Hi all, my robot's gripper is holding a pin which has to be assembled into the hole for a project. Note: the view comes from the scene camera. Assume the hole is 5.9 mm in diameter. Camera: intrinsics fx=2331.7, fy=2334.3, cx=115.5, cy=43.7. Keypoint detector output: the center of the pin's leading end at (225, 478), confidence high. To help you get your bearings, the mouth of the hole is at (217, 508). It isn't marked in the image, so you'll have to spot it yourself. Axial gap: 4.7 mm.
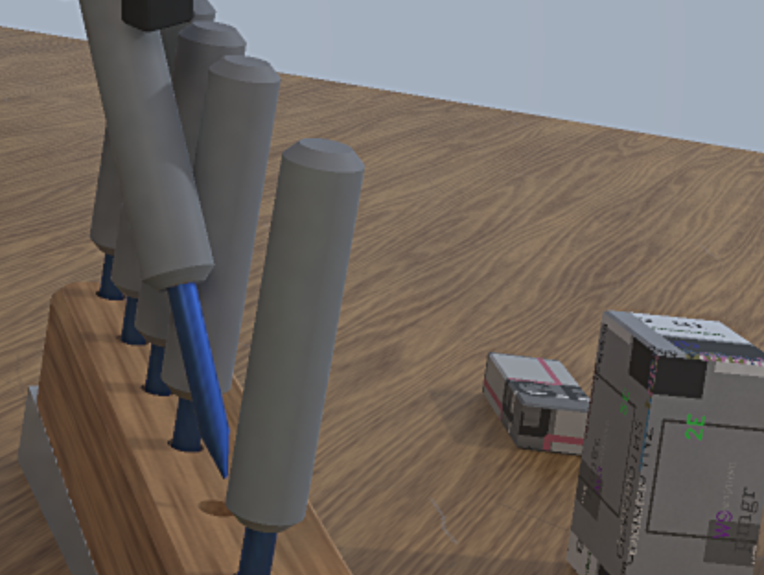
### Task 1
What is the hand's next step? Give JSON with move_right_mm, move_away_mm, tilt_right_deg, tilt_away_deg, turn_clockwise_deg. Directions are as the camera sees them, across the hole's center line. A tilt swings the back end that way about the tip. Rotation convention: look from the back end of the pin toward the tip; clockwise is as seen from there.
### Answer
{"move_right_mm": -0.5, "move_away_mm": -0.5, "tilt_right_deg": 23, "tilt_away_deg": -23, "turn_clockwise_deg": 0}
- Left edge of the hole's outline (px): (197, 504)
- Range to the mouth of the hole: 35.5 cm
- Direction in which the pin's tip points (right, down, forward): [0.22, 0.95, -0.21]
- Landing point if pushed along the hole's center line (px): (220, 507)
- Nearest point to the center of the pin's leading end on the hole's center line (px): (222, 479)
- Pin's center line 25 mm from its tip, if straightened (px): (251, 319)
